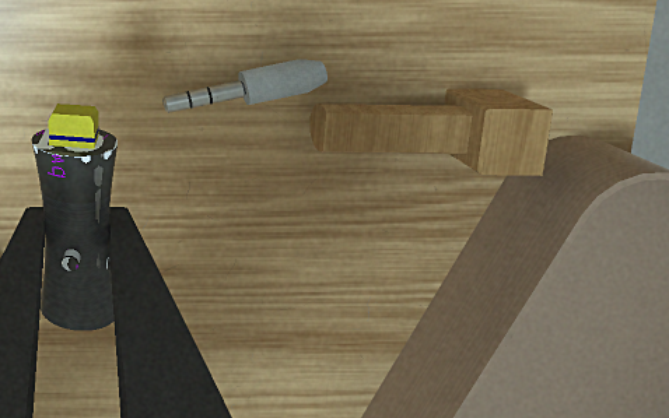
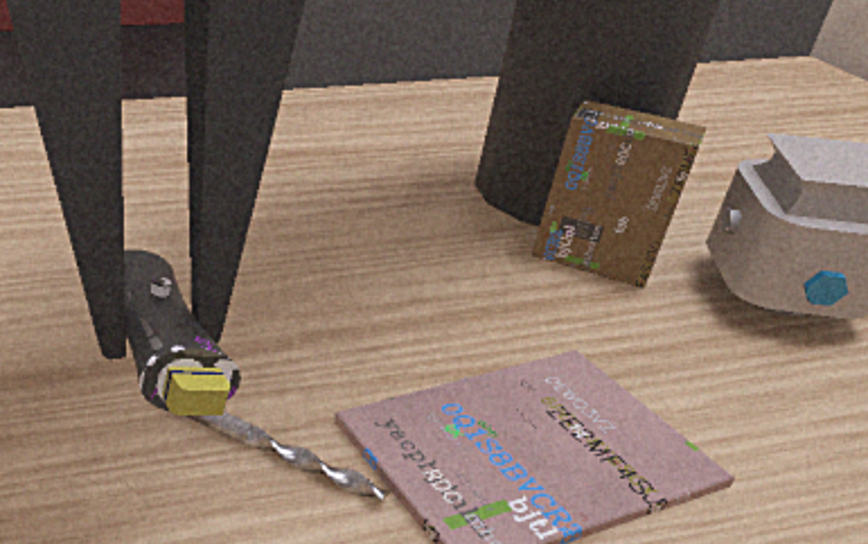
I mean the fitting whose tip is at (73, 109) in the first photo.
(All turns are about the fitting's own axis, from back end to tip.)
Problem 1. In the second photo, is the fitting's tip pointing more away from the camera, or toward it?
Toward
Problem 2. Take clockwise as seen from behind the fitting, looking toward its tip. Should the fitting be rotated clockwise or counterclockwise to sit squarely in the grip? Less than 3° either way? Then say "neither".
Clockwise
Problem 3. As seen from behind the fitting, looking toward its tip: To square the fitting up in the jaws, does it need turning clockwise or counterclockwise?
Clockwise
